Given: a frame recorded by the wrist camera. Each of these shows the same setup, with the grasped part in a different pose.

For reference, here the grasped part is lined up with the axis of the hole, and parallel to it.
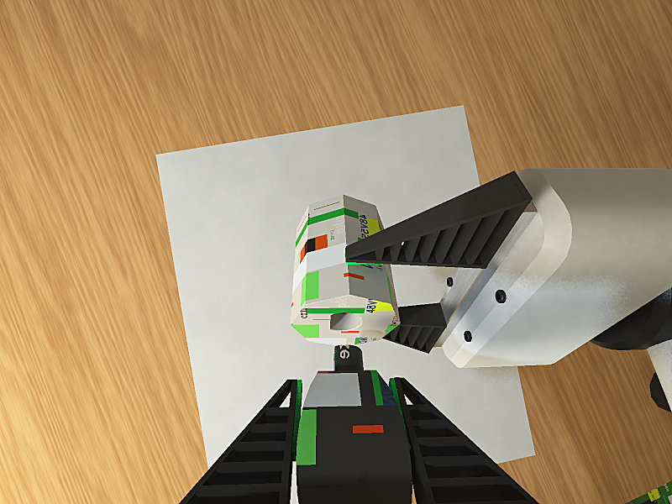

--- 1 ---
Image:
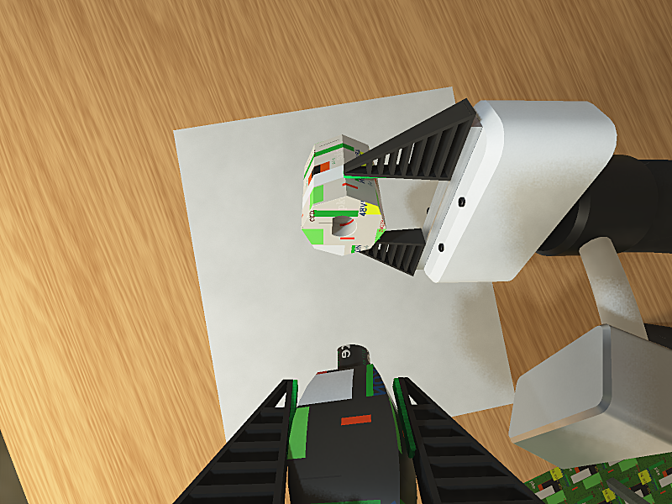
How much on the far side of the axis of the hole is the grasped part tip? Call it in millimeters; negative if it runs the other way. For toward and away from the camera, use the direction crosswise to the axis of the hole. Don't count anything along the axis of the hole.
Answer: -2
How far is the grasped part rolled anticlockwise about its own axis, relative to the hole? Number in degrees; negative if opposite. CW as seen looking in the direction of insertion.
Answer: 19.9
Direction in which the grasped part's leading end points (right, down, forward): [0.00, -0.70, 0.71]

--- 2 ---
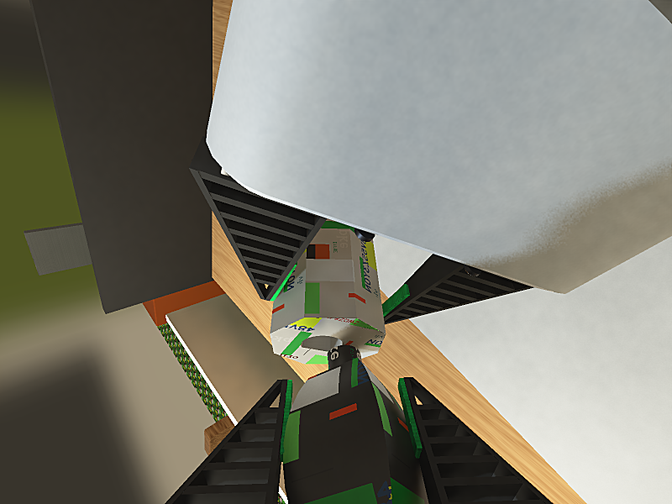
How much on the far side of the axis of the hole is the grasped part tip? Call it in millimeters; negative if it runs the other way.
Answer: 4
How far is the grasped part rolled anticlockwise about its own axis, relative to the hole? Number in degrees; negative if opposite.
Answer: -35.0
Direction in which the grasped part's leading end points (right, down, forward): [-0.10, -0.61, 0.79]

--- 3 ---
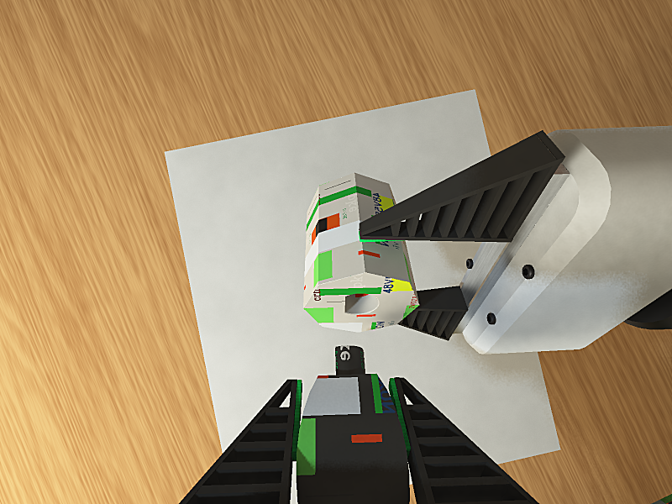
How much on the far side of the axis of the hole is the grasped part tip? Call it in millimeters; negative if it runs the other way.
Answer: 8
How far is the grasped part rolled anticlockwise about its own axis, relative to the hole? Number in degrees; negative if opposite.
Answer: 0.8
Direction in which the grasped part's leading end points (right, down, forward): [-0.03, -0.86, 0.51]

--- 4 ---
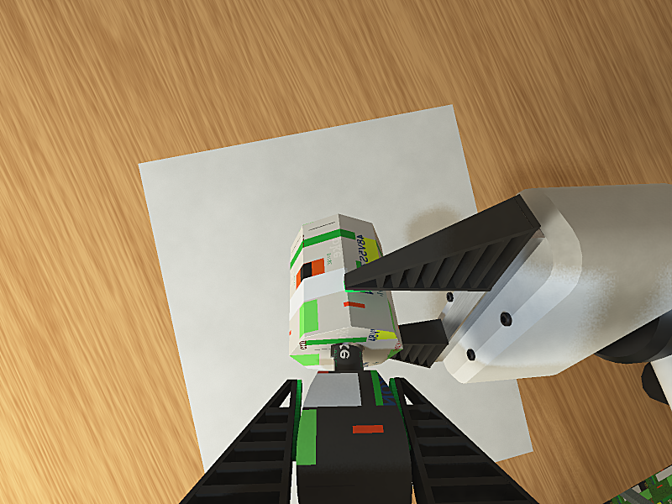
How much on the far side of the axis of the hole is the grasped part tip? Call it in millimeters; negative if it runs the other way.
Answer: -2
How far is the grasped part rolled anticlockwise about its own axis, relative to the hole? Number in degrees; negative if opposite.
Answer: 0.0
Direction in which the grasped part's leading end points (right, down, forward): [-0.03, -0.78, 0.63]

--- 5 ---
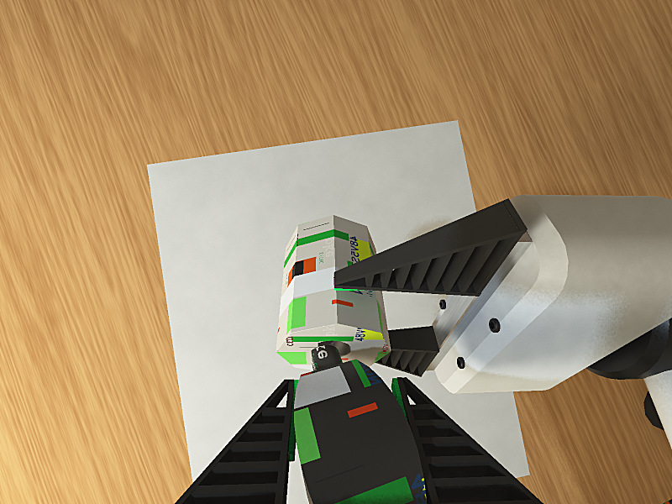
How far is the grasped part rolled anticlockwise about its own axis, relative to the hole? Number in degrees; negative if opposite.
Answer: 1.1
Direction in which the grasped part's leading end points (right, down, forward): [-0.30, -0.64, 0.71]

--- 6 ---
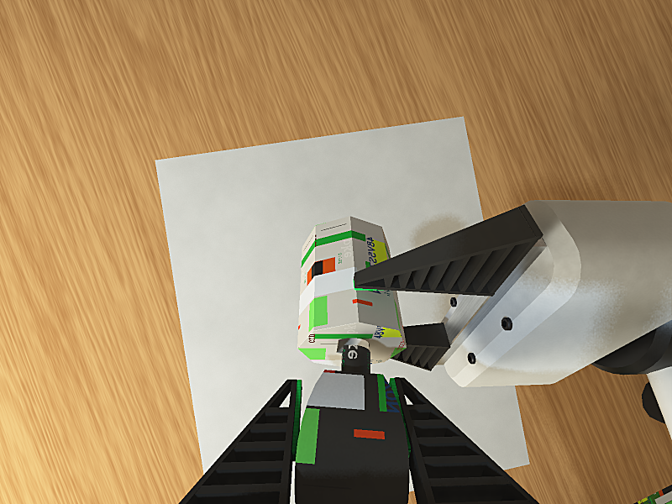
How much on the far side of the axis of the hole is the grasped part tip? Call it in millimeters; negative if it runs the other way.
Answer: -7
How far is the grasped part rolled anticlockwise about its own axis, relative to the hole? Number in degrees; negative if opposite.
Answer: 1.3
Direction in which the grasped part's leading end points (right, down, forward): [0.07, -0.81, 0.59]

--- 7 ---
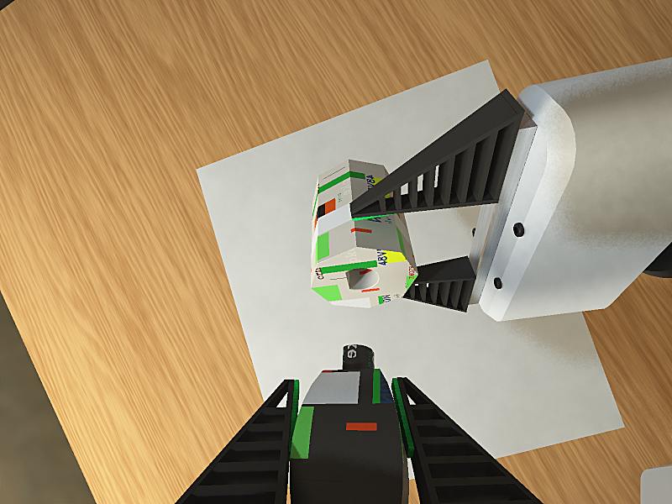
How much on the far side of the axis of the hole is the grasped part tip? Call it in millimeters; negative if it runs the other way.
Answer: 9
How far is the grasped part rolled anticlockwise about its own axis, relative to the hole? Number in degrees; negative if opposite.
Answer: 2.4
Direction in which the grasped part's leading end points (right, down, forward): [0.06, -0.76, 0.65]
